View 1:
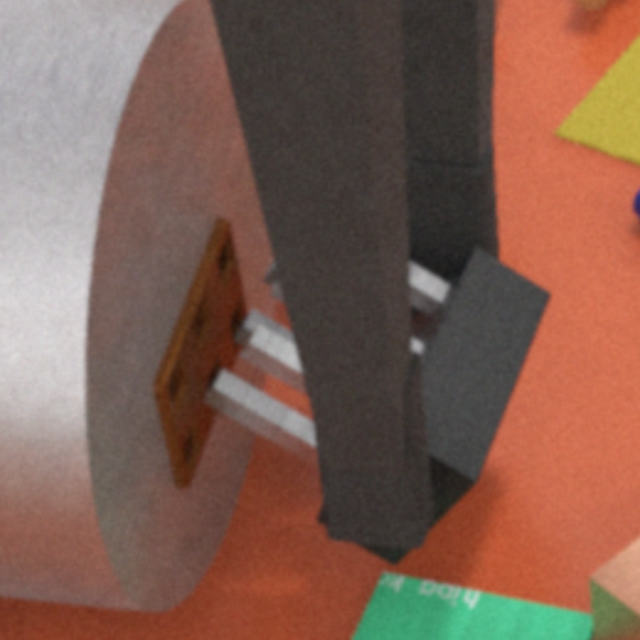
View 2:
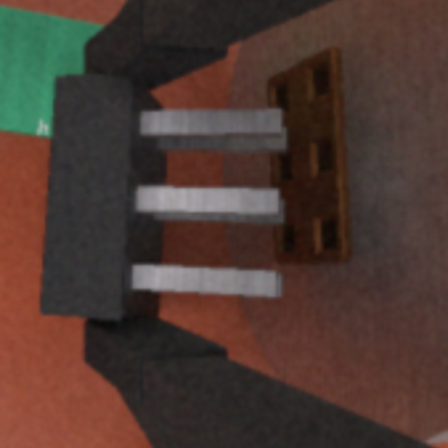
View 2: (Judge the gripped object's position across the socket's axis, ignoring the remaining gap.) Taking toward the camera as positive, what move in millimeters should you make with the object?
-4 mm
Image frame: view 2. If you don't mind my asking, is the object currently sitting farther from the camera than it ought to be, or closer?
closer
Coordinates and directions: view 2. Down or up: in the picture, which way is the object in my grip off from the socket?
down
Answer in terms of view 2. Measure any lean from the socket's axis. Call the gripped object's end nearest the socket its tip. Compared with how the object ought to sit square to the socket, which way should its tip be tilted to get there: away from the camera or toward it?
Away from the camera
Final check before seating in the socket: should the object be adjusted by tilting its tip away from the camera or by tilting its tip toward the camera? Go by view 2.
It should be adjusted by tilting its tip 33° away from the camera.
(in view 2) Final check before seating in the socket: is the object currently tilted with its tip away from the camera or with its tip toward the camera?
It is tilted with its tip 33° toward the camera.
